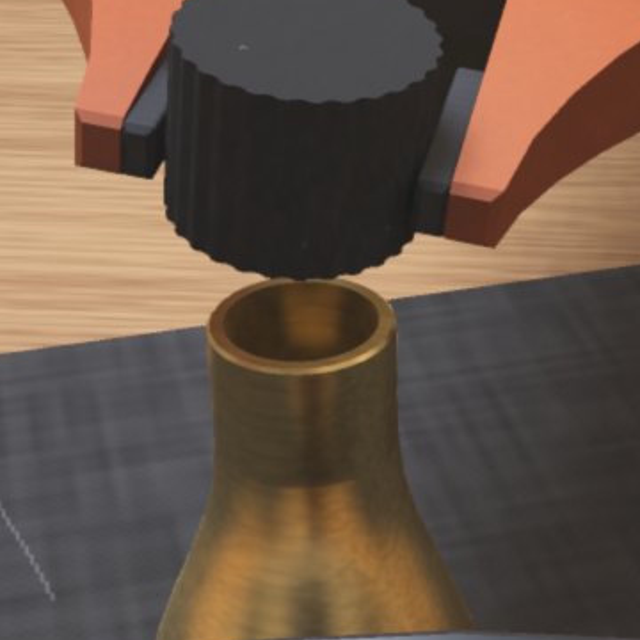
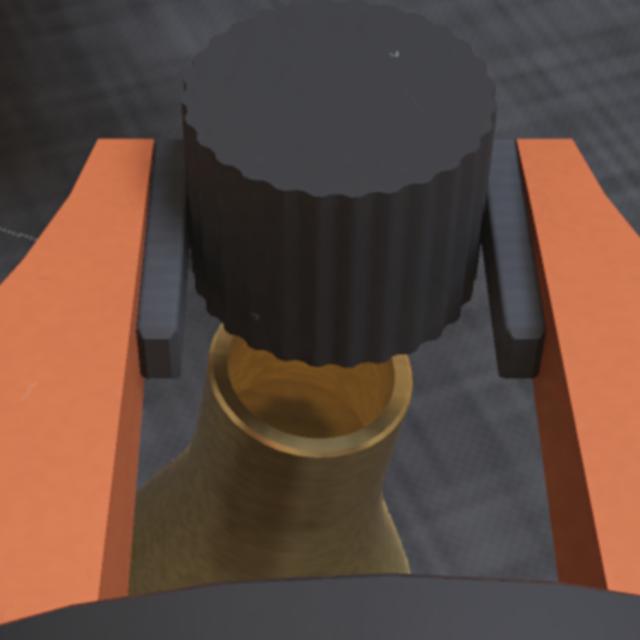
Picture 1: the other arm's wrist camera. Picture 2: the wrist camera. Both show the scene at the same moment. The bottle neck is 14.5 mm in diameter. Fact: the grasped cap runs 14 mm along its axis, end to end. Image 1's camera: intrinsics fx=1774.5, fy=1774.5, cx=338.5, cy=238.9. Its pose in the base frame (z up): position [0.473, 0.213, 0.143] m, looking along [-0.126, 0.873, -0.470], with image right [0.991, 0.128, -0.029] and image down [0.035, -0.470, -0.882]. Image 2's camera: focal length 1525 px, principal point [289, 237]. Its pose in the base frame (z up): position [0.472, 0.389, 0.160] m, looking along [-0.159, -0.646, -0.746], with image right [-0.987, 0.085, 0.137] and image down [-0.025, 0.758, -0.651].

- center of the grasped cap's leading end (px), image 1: [292, 205]
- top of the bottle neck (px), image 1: [300, 320]
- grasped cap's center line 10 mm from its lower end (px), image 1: [302, 85]
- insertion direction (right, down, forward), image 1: [0.03, 0.88, 0.47]
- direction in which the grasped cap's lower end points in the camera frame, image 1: [-0.09, 0.82, 0.57]
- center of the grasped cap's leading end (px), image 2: [334, 260]
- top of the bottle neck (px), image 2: [311, 367]
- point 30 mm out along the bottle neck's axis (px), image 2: [391, 47]
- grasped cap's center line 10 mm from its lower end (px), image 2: [337, 143]
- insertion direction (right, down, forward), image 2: [-0.14, 0.65, 0.75]
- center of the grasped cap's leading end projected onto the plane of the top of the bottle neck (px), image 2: [310, 354]
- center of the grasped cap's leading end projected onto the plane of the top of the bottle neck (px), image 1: [297, 327]
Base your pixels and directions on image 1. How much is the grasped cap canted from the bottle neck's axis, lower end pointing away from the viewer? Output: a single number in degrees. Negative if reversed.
+7
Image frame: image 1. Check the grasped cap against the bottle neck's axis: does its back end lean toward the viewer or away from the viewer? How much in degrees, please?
7° toward
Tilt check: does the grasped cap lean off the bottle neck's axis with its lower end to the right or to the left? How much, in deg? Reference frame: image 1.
6° left
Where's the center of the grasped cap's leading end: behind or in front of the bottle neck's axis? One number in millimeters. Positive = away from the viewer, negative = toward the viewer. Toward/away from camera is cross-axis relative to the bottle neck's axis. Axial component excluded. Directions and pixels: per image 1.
-1.1
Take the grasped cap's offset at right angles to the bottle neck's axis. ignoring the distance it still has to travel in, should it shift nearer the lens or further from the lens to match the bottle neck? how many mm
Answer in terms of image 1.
further from the lens, 1.1 mm
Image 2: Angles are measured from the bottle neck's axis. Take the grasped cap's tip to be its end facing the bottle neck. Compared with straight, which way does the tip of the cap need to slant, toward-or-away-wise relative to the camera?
Away from the camera
